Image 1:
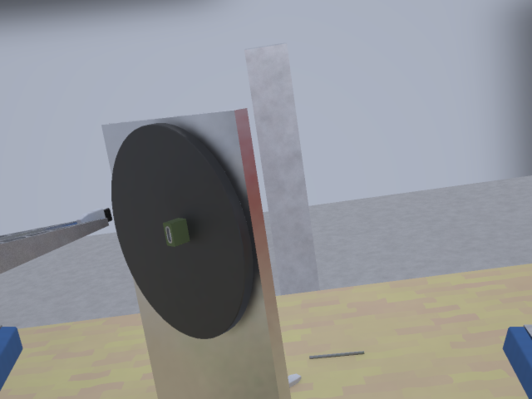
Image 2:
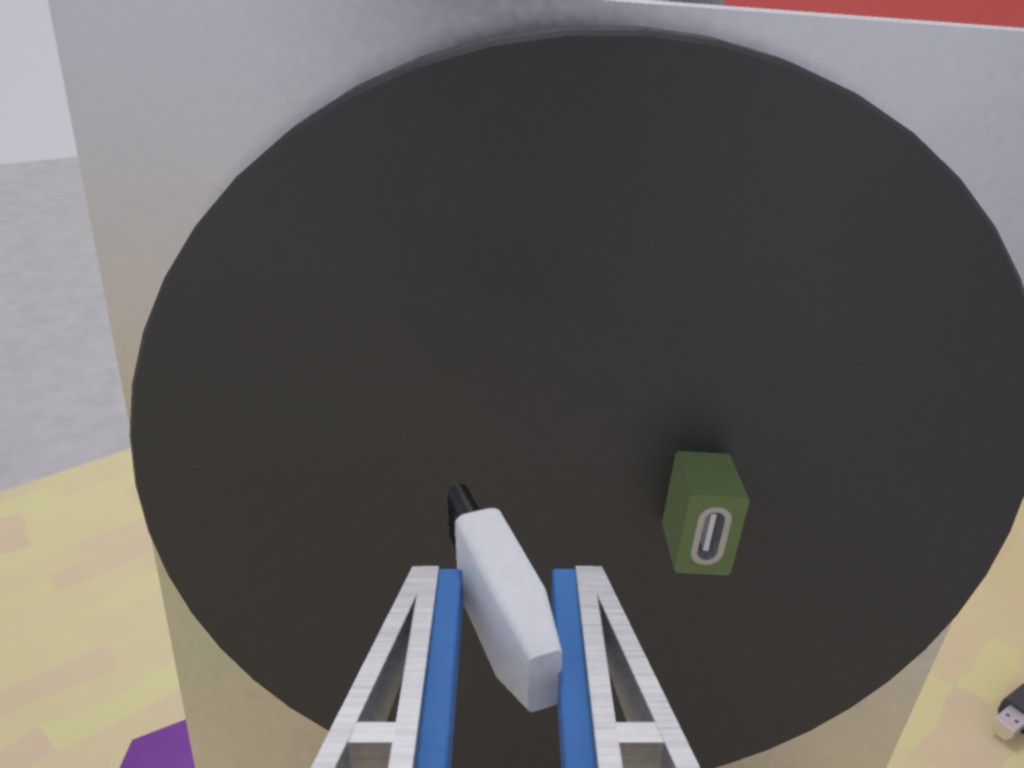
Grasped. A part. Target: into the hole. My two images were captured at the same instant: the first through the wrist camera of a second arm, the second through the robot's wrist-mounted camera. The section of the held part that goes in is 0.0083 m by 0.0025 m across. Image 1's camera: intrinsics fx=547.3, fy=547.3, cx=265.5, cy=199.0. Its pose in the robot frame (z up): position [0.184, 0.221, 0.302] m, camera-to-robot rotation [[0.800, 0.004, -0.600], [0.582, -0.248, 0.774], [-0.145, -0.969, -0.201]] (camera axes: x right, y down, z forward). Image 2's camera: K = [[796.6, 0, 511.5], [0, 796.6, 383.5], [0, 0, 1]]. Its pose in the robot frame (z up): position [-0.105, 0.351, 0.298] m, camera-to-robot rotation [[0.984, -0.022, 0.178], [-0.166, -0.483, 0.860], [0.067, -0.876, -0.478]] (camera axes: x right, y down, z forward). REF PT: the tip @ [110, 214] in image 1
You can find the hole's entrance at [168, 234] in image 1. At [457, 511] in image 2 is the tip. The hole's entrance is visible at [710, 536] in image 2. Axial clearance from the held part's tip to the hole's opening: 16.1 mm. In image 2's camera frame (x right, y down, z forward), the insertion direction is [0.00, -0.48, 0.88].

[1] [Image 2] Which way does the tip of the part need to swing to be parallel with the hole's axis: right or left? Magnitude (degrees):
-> 20° right

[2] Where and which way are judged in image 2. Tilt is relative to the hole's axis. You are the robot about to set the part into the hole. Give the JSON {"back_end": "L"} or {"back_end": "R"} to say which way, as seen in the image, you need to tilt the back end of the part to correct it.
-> {"back_end": "L"}

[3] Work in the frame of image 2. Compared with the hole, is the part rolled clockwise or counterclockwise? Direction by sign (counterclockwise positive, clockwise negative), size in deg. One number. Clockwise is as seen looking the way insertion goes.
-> 4
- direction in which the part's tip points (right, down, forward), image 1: [0.42, -0.23, 0.88]
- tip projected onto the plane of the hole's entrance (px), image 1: [132, 207]
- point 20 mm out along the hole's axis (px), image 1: [139, 244]
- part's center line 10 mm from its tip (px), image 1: [98, 218]

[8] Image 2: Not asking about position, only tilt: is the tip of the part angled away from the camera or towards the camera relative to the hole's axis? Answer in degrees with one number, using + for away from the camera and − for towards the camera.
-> -4
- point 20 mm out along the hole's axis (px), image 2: [747, 642]
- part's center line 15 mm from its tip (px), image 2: [502, 599]

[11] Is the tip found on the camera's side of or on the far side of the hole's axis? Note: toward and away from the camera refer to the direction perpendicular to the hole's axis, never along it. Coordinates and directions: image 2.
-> camera's side
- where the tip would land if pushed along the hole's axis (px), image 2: [465, 436]
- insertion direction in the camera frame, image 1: [0.71, -0.24, 0.66]
